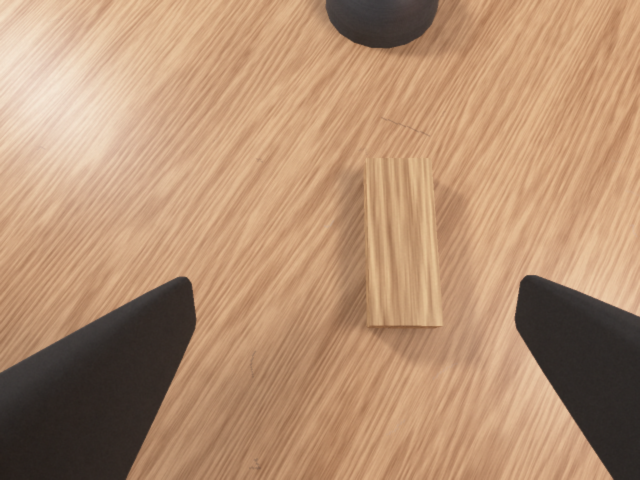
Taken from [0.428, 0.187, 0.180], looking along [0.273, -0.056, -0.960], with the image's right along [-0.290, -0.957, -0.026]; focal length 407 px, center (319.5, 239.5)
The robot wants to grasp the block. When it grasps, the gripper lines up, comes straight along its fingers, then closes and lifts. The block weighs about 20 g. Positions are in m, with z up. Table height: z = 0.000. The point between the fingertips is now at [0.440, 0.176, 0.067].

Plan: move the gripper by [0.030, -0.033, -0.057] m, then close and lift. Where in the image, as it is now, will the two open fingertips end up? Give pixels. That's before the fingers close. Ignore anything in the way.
[295, 231] and [501, 230]

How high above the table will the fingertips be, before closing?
0.011 m

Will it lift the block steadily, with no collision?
Yes

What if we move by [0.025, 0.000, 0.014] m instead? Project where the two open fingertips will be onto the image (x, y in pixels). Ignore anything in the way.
[157, 203] and [499, 200]

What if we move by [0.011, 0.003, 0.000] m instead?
[175, 267] and [489, 265]

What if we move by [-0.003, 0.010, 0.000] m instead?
[161, 324] and [488, 323]
